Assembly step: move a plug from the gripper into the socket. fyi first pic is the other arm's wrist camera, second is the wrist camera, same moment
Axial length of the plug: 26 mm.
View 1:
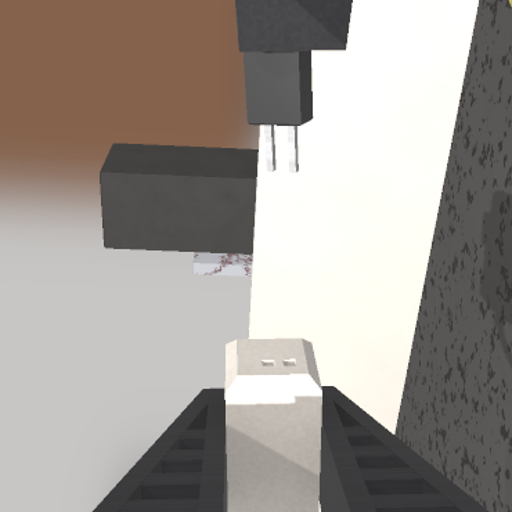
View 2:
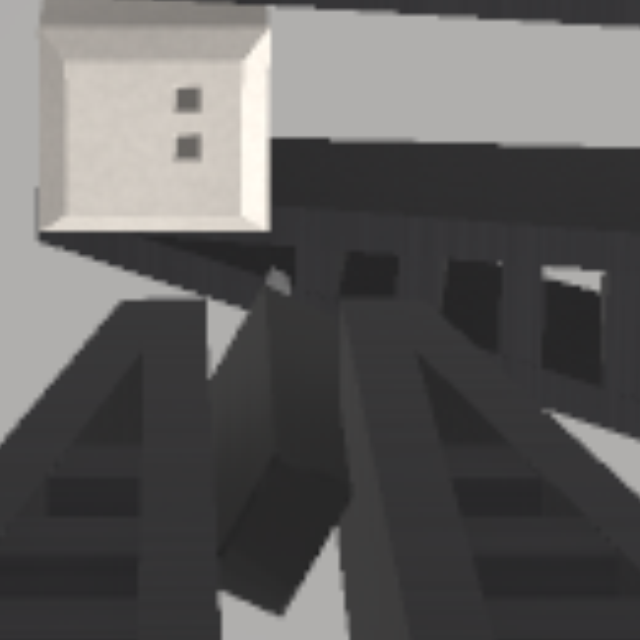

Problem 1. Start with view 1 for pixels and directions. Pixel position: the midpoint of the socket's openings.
(279, 362)

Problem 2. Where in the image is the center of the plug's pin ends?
(282, 171)

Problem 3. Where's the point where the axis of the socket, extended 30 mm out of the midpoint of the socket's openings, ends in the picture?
(280, 185)

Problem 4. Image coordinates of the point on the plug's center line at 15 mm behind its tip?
(277, 62)

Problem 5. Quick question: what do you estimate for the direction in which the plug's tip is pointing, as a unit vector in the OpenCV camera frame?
[0.06, 0.93, 0.36]

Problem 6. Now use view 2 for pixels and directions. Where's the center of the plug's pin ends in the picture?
(262, 303)

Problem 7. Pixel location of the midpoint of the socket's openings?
(187, 123)

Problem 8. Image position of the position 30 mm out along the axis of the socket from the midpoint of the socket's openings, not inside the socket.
(191, 283)

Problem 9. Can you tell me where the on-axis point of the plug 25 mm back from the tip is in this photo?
(278, 522)

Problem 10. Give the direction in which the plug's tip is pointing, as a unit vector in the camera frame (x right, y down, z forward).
[0.00, -0.25, 0.97]

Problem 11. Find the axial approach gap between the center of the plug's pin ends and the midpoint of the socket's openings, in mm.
33.3 mm

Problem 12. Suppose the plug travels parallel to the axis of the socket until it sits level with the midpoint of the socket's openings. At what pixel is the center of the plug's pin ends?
(245, 122)

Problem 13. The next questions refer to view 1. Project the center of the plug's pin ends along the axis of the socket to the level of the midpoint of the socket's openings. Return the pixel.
(281, 375)

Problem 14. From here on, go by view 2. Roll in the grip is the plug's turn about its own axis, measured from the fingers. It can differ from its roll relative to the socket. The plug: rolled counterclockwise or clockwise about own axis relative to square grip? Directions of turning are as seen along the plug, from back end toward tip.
Clockwise

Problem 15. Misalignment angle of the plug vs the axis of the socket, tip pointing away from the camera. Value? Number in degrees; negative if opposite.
-3

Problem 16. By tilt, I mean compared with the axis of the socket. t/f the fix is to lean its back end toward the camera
true

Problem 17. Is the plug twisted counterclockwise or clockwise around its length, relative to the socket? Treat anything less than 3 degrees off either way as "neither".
Clockwise

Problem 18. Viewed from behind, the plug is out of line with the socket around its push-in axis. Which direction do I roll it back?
Counterclockwise

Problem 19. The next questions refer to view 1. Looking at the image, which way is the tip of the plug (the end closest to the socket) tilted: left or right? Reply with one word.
right

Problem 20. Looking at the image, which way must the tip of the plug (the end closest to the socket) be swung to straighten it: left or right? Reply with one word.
left

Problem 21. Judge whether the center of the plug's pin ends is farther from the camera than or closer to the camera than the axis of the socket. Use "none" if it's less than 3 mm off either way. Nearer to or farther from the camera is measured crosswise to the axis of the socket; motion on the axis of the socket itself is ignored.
Closer

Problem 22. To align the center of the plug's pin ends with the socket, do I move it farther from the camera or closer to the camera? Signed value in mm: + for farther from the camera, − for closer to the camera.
4.1
